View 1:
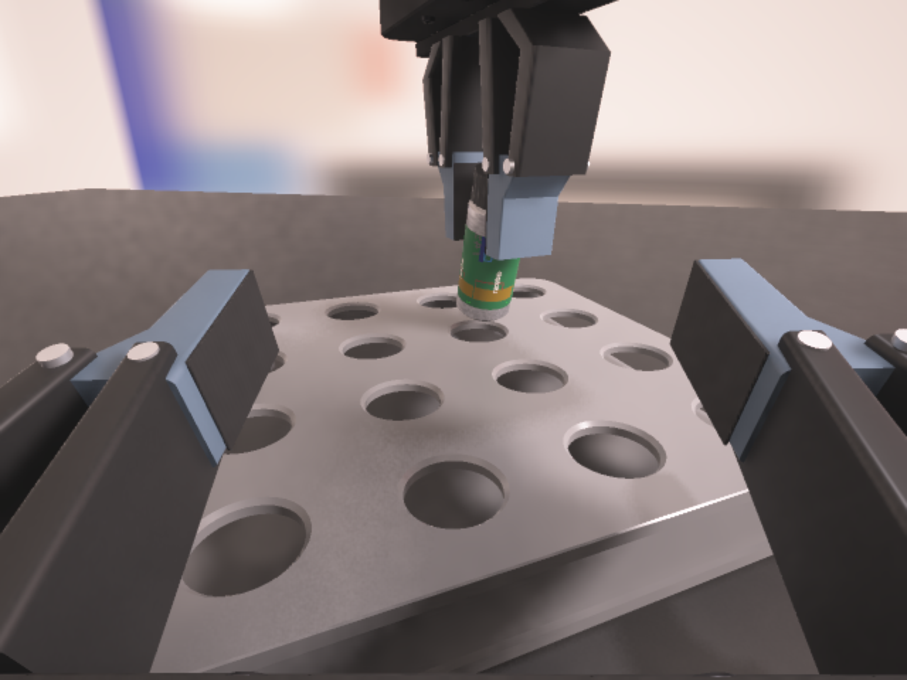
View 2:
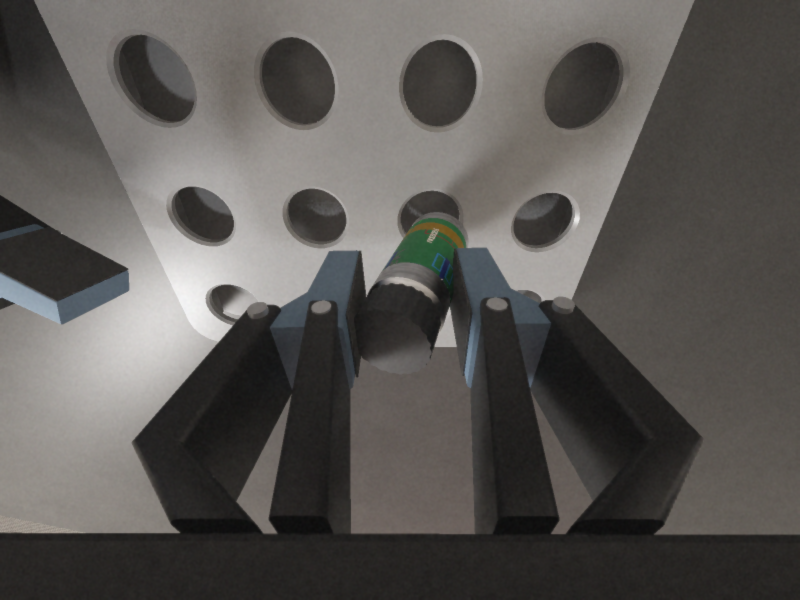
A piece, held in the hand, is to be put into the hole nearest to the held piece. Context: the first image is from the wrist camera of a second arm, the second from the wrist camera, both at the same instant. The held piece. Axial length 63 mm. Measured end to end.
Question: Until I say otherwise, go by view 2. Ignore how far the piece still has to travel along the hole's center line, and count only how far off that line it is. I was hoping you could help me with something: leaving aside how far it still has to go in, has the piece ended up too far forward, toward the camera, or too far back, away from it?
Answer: back
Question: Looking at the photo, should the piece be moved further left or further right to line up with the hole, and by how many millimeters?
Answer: Further left, 2 mm
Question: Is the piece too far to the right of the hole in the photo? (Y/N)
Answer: Y
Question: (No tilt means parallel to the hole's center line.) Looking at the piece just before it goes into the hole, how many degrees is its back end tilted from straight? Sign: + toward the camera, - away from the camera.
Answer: +4°
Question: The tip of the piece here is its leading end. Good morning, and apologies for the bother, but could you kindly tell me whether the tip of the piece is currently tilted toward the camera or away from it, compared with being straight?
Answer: Away
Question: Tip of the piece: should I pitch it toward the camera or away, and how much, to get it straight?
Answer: Toward, 4°
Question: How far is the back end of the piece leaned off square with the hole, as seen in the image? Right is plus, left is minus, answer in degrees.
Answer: -17°
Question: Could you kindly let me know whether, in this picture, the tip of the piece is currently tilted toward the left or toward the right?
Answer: The tip is tilted toward the right.
